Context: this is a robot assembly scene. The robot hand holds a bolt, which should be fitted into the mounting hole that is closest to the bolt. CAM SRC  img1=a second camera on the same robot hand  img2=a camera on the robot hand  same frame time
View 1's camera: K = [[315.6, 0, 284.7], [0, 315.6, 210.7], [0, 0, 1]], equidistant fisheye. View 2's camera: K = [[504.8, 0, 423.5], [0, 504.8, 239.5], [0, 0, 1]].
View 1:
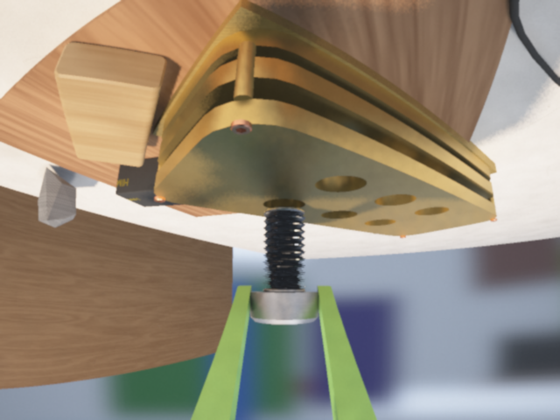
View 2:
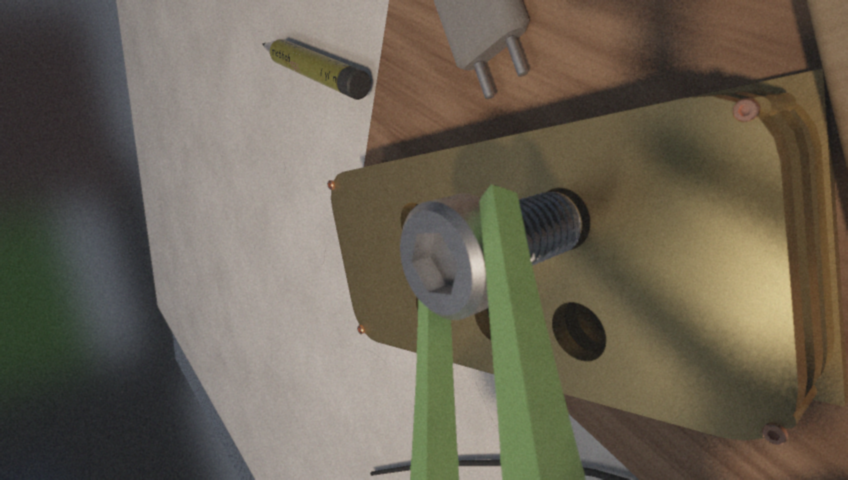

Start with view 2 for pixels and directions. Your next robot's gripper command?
It's lined up and straight, so push it straight in.
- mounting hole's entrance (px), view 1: (284,204)
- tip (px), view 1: (284,211)
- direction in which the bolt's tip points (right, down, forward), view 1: [0.00, -0.97, 0.24]
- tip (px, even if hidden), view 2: (555,221)
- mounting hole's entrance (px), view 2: (561,219)
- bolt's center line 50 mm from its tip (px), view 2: (437,262)
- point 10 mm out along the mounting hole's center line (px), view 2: (542,225)
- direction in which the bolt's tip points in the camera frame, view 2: [0.76, -0.23, 0.62]
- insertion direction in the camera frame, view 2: [0.75, -0.23, 0.62]
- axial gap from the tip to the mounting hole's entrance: 0.0033 m
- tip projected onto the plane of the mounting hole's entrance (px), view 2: (561,219)
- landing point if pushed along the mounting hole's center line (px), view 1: (284,204)
